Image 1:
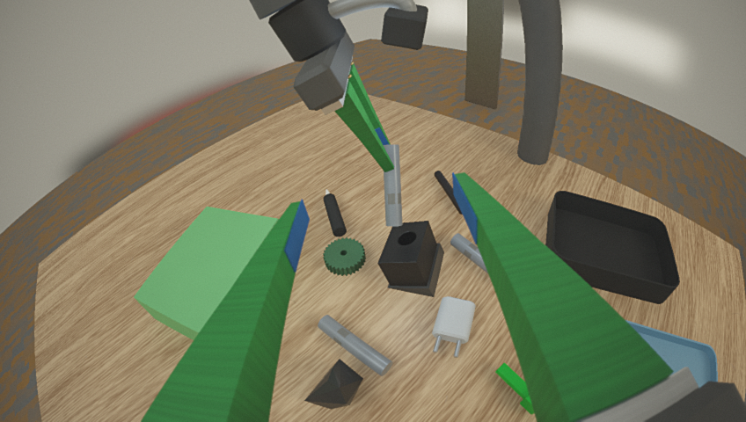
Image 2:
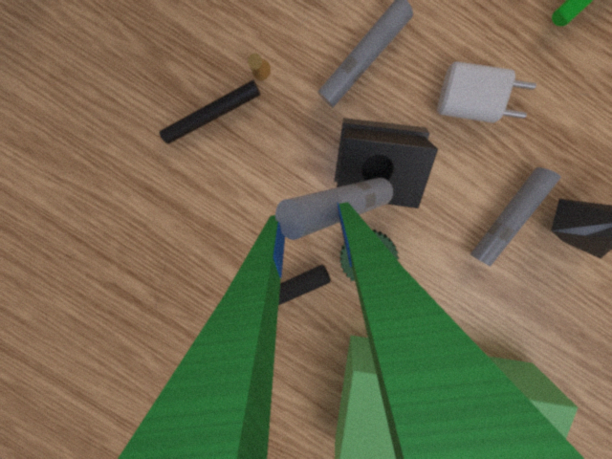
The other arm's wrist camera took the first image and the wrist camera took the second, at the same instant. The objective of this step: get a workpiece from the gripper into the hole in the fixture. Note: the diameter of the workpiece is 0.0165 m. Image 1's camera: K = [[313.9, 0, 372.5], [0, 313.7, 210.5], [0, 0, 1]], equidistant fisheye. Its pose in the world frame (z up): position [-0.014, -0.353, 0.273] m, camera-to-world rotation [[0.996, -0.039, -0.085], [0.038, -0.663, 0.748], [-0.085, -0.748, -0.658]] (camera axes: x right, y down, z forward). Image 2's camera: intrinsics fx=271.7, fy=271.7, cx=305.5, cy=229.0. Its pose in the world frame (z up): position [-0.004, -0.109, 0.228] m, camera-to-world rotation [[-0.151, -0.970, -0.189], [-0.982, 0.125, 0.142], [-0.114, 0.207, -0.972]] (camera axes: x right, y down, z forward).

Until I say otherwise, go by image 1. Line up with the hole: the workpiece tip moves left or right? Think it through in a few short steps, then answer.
Tip at [394, 225], hole at [406, 237]
Gap along the axis ≈ 19.6 mm
Pushed straight in, it lands at [400, 239]
Its miss has a component of 6.2 px left
Scale that way ≈ 0.99 px/mm
Offset = 6.2 / 0.99 = 6.3 mm
Final answer: right

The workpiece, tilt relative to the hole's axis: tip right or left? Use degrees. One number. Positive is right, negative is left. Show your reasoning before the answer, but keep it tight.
Tip at [394, 225]
50 mm back along its center line: [391, 173]
If it were straight, that would be at [375, 184]
The difference has a component of 20.0 px right
At about 1.08 px/mm, that's 20.0 / 1.08 = 18.5 mm
Its back end leans asin(18.5 / 50) = 22° that way, so its tip points left
Final answer: -22

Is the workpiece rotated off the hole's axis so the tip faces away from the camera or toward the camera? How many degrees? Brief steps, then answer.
If it were straight, the workpiece would be seen about 54° from end-on
It's seen about 81° from end-on
Its back end leans 81 - 54 = 27° away from the camera, so its tip points toward the camera
Final answer: toward, 27 degrees

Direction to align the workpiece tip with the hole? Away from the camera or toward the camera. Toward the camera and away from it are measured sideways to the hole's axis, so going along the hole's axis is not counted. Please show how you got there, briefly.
Image 1: tip at [394, 225], hole at [406, 237]
Image 2: tip at [379, 191], hole at [377, 170]
Let g be the gap along the axis, d the offset away from image 1's camera, and s the offset to the right in image 1
s ≈ -6.3 mm
In image 1 it looks 16.4 mm out along the axis: 0.77 g + 0.64 d + 0.01 s = 16.4
In image 2 it looks -1.5 mm across the axis (right is positive): -0.99 d - 0.1 s = -1.5
Solving: g = 19.6 mm, d = 2.2 mm
Final answer: toward
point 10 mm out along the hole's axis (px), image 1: [403, 230]
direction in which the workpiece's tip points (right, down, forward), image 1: [0.05, 0.99, 0.11]
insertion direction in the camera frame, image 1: [0.37, 0.76, 0.54]
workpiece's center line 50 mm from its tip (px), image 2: [330, 207]
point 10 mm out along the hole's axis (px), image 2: [378, 175]
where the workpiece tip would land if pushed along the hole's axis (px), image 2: [377, 180]
